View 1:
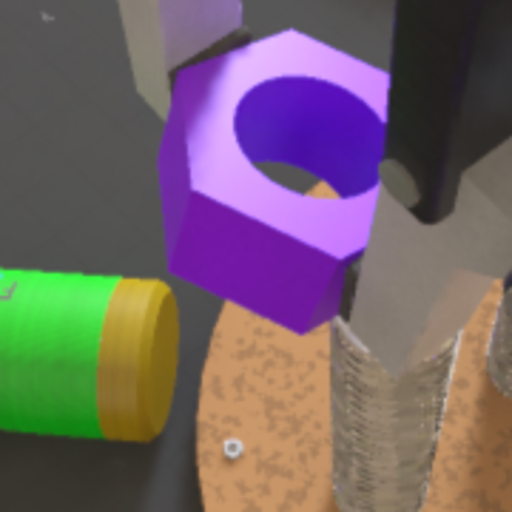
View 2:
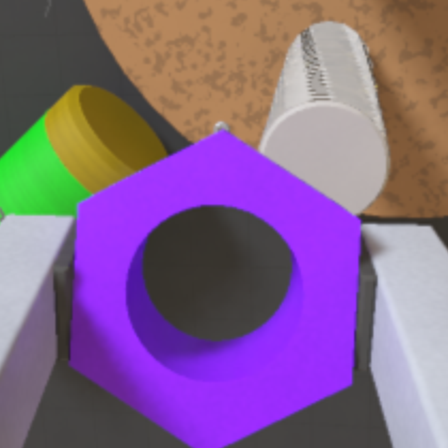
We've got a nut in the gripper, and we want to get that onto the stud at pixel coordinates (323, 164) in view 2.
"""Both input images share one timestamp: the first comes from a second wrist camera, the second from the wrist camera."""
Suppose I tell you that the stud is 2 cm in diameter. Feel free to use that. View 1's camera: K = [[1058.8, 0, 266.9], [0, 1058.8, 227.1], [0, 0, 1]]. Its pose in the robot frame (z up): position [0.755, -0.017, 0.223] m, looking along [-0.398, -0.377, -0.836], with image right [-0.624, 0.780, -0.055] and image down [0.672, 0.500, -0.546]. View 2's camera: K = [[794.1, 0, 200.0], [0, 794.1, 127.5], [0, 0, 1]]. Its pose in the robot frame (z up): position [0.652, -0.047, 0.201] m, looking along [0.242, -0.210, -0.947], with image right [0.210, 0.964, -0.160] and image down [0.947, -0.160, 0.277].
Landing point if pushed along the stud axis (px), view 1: (285, 279)
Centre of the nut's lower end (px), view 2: (216, 266)
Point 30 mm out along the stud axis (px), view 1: (409, 181)
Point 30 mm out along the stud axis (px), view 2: (320, 251)
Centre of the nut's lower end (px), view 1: (280, 218)
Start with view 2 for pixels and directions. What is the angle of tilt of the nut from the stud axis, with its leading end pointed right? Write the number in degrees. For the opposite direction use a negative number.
-4.2
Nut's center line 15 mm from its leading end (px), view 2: (214, 289)
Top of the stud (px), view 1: (397, 302)
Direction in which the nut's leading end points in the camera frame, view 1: [-0.23, 0.60, 0.77]
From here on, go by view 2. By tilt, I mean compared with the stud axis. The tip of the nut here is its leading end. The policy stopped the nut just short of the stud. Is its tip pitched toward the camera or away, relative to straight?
Its tip is pitched away from the camera.
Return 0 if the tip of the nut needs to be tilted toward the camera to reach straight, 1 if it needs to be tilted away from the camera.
0
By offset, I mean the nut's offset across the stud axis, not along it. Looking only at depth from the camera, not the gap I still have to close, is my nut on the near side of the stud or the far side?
It's on the far side.
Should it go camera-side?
Yes.
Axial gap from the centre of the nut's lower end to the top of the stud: 16.0 mm
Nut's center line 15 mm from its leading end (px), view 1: (309, 145)
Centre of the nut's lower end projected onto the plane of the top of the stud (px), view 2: (231, 220)
